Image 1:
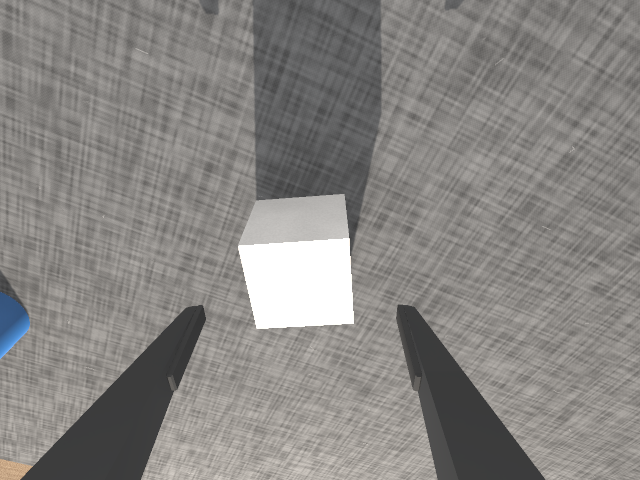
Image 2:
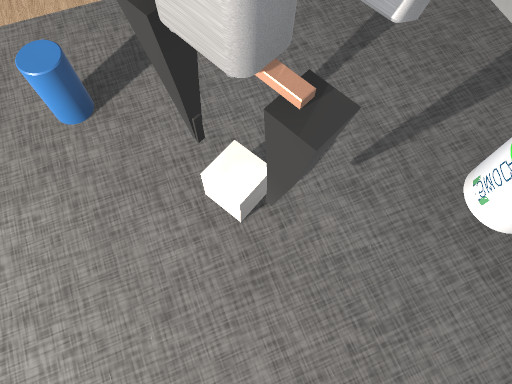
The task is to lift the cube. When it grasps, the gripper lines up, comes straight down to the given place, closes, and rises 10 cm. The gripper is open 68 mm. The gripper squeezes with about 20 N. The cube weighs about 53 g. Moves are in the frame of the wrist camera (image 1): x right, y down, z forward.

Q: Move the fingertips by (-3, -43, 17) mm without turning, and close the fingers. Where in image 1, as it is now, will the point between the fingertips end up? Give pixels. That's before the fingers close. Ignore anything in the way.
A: (295, 195)

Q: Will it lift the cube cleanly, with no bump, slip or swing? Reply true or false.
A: false

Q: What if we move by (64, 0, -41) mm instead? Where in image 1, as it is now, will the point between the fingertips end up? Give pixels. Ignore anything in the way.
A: (550, 343)

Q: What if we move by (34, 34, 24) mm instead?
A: (385, 380)

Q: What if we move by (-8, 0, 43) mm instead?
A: (288, 293)

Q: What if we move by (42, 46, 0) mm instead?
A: (417, 441)
